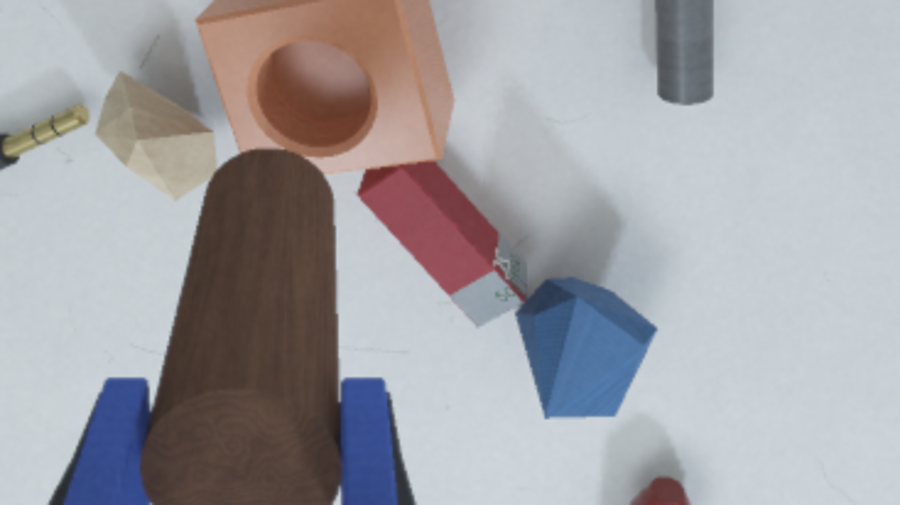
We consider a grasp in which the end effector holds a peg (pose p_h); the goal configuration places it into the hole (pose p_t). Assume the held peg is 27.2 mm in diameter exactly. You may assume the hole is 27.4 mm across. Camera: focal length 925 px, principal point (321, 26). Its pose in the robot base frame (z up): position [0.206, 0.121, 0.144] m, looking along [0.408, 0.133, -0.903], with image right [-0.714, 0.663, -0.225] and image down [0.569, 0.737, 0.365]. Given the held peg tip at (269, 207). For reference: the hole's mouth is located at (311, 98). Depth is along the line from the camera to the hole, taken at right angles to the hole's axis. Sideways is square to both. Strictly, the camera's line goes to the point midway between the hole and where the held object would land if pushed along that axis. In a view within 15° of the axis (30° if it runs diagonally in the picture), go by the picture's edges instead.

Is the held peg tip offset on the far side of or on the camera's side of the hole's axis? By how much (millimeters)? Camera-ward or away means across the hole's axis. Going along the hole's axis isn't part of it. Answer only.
far side, 10.9 mm
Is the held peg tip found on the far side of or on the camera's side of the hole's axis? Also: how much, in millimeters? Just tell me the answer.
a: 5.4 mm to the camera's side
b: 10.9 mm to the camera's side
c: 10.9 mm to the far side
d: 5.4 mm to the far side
c
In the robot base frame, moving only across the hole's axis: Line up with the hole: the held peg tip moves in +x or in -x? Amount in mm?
-x, 9.0 mm
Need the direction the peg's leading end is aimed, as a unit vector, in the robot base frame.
[0.21, -0.11, -0.97]
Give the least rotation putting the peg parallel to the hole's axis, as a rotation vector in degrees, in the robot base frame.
[6, 12, 0]
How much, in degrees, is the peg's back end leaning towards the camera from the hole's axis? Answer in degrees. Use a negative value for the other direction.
9
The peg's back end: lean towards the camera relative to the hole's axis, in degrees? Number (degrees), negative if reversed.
9
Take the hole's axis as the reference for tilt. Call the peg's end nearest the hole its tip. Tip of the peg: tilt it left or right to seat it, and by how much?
Right by 10°
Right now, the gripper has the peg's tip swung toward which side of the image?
Left
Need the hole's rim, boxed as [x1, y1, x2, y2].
[254, 43, 369, 150]
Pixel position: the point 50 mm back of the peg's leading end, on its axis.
(252, 368)
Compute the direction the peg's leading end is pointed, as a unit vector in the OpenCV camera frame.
[0.00, -0.32, 0.95]
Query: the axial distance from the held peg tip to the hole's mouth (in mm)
29.2 mm
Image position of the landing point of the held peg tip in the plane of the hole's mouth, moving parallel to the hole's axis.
(303, 140)
